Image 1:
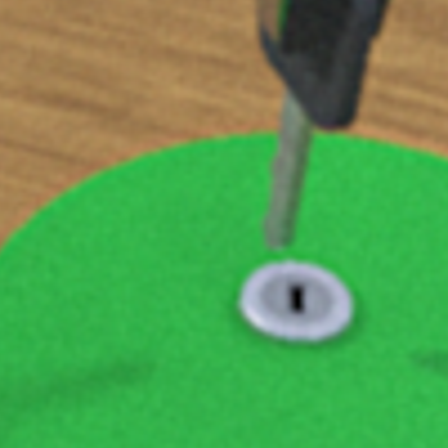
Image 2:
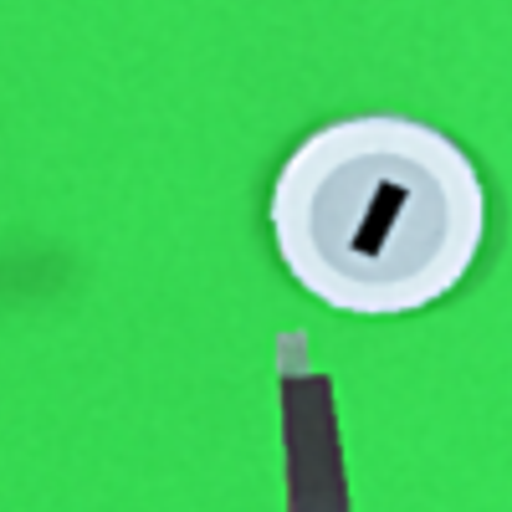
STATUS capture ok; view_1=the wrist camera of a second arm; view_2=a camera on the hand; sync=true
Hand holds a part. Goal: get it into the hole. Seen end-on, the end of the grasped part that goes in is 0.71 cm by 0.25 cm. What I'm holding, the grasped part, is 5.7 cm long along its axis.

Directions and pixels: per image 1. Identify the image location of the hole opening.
(297, 298)
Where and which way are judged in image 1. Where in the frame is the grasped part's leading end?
(273, 245)
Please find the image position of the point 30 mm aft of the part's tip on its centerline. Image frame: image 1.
(300, 96)
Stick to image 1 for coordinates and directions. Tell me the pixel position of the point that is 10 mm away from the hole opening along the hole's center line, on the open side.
(303, 255)
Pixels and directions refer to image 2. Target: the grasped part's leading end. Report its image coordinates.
(290, 347)
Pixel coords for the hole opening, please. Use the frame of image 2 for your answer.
(379, 219)
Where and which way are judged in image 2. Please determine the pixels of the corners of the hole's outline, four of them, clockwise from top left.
(381, 178), (409, 190), (376, 259), (348, 247)
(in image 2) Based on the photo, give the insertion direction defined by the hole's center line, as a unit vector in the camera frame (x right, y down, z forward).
[-0.04, -0.36, 0.93]
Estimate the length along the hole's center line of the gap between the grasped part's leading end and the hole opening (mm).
18.4 mm
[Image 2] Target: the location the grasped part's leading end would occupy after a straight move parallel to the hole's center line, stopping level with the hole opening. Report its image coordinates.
(287, 269)
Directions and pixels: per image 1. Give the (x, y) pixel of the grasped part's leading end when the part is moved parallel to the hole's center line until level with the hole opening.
(262, 326)
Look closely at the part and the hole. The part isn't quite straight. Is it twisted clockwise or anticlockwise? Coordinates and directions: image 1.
anticlockwise
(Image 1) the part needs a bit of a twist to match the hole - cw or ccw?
cw
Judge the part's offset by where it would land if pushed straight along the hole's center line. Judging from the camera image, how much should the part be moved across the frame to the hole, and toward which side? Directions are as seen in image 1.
5.2 mm toward the right
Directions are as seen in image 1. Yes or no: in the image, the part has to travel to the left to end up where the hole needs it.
No
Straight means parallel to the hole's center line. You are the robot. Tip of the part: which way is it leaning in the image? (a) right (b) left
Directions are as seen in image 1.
b
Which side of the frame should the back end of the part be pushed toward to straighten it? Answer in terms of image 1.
Left
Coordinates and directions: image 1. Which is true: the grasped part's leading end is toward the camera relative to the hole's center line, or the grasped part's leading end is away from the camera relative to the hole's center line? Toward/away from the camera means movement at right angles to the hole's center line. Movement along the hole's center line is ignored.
Toward
